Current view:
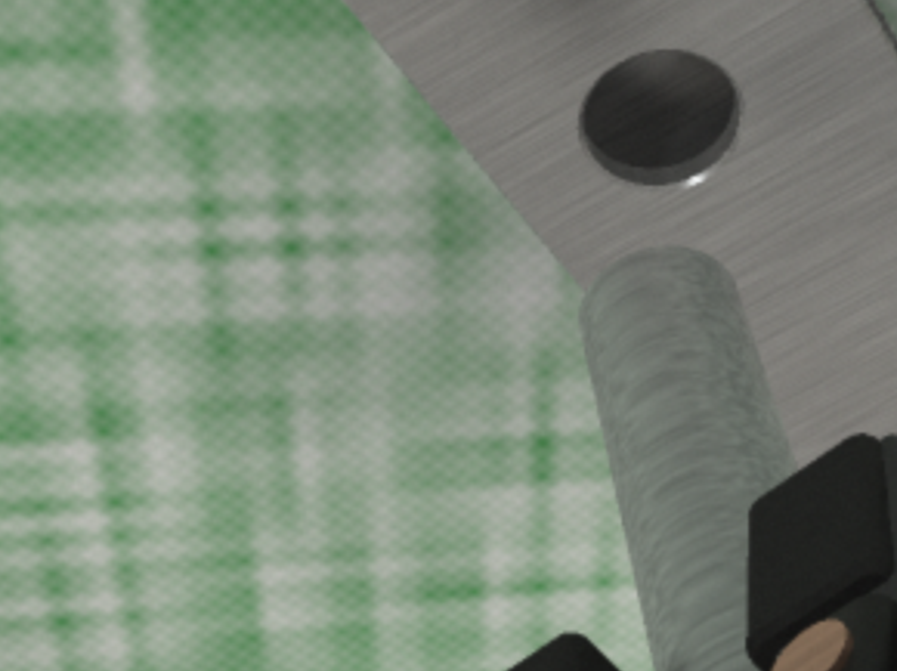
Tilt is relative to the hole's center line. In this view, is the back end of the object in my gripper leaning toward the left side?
No
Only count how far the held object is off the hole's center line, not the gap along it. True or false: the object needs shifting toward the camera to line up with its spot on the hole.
False
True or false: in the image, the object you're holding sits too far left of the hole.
True
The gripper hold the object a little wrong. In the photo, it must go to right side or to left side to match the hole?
Right side
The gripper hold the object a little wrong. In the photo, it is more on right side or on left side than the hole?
Left side
